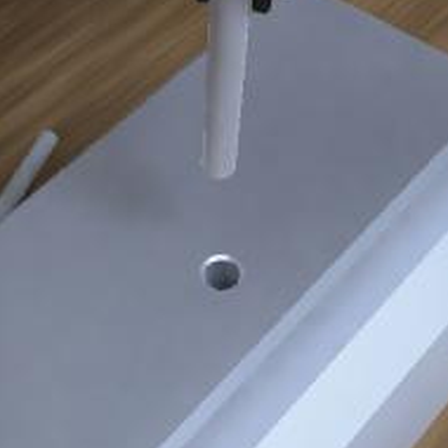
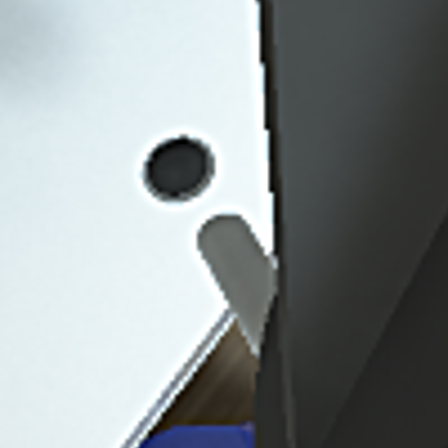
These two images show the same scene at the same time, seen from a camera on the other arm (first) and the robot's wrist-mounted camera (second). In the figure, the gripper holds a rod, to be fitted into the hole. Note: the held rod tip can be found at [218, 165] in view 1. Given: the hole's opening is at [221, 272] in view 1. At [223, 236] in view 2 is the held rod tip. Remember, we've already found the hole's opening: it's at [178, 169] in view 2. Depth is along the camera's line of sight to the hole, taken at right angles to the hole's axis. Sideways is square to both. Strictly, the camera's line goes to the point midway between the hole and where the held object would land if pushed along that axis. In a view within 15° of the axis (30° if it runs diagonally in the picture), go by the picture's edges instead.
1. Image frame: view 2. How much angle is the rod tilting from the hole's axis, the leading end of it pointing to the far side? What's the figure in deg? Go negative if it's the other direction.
-7
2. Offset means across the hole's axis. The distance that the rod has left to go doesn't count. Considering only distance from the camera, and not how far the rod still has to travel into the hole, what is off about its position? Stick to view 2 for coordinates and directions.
It is too close to the camera
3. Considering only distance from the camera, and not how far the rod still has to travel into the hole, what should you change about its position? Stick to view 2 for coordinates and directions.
Move it farther from the camera
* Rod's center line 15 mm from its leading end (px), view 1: [224, 81]
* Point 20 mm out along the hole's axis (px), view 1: [217, 171]
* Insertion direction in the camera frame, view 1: [0.00, 0.56, 0.83]
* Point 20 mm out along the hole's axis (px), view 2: [225, 268]
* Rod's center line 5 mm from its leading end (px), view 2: [241, 268]
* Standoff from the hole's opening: 18.9 mm
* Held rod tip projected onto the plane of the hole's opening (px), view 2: [178, 146]
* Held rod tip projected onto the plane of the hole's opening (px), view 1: [222, 260]
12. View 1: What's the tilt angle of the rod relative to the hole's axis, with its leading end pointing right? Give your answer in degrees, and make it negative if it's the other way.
-4
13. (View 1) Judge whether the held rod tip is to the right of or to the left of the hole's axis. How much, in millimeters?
Right, 0.2 mm
